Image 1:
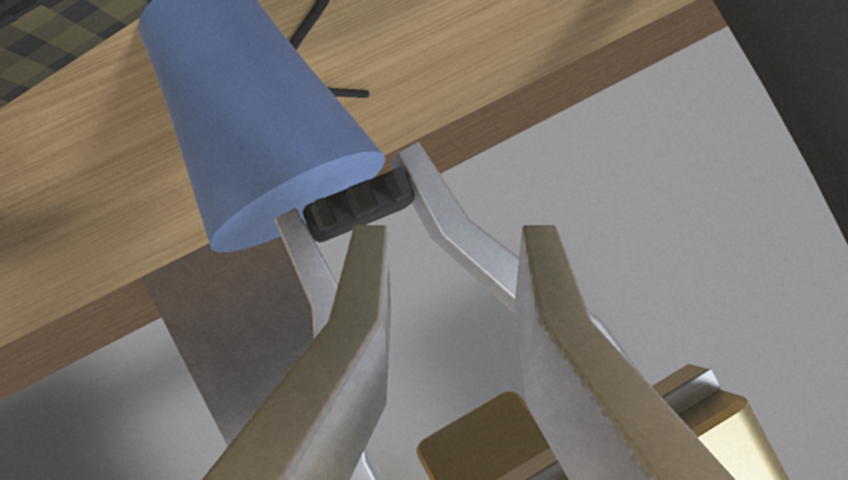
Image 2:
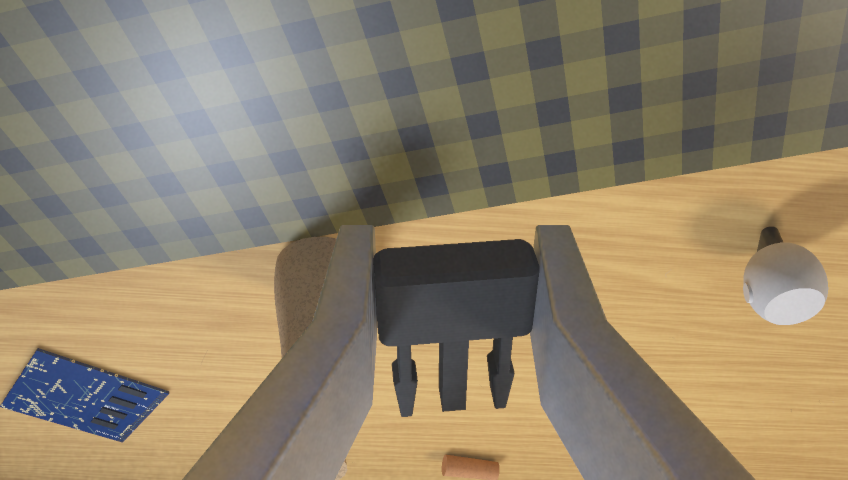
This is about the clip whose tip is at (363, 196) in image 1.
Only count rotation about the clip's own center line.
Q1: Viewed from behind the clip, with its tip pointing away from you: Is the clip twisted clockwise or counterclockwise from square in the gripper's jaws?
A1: Counterclockwise
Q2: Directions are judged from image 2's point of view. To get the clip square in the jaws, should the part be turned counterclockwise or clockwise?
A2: Clockwise
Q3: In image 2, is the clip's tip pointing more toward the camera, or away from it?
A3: Away
